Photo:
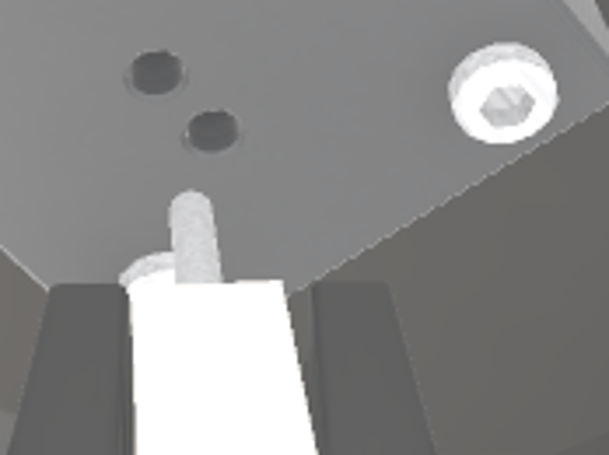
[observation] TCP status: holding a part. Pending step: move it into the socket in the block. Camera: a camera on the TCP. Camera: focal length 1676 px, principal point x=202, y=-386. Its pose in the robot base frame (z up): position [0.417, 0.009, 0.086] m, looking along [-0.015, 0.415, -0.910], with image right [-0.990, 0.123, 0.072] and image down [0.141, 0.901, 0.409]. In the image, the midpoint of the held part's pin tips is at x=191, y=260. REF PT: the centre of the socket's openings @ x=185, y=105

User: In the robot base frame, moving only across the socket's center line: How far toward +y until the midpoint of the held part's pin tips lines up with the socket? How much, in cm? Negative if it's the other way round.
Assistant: -0.02
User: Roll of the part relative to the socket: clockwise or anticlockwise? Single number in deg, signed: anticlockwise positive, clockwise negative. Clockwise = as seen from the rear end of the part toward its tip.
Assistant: -36.5
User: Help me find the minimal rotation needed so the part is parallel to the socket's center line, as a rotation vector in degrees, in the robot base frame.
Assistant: [-15, 2, 0]
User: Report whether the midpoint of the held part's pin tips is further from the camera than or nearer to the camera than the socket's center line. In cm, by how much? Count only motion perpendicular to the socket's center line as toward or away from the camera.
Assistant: further, 0.02 cm
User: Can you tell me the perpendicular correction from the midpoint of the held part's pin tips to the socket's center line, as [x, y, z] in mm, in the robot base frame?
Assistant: [-0.4, -0.2, 0.0]
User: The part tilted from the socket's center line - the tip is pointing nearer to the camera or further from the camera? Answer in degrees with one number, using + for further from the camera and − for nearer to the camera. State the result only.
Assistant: +14.8
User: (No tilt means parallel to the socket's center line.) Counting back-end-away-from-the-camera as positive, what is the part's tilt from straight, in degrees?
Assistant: -14.8 degrees
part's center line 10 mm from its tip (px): x=206, y=391
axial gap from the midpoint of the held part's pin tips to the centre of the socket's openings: 1.05 cm
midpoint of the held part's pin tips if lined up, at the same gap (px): x=199, y=255
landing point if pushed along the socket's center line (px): x=178, y=110
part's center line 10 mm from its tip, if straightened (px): x=207, y=441
